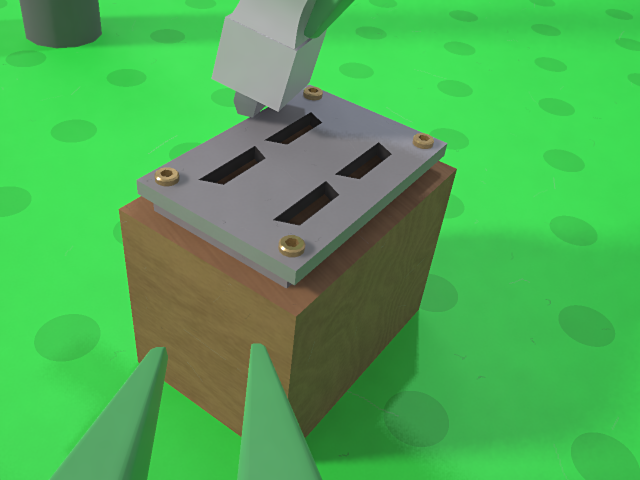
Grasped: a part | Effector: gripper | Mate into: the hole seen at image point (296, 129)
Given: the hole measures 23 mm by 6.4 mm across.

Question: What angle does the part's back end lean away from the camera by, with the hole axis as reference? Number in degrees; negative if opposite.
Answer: -1

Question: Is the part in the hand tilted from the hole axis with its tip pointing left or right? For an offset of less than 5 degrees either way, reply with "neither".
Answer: left

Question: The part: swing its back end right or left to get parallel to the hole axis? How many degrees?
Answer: left, 12 degrees

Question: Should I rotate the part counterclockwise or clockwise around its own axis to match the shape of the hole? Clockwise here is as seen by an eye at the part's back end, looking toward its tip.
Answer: clockwise

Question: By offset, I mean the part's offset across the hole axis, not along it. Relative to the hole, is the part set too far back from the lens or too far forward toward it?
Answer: Too far back from the lens, 10 mm.

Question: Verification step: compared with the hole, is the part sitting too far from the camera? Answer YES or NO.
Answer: YES
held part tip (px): [255, 107]
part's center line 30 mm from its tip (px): [280, 16]
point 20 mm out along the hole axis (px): [301, 67]
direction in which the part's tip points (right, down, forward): [-0.30, 0.72, 0.63]
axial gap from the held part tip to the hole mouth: 1 mm
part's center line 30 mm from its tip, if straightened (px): [258, 11]
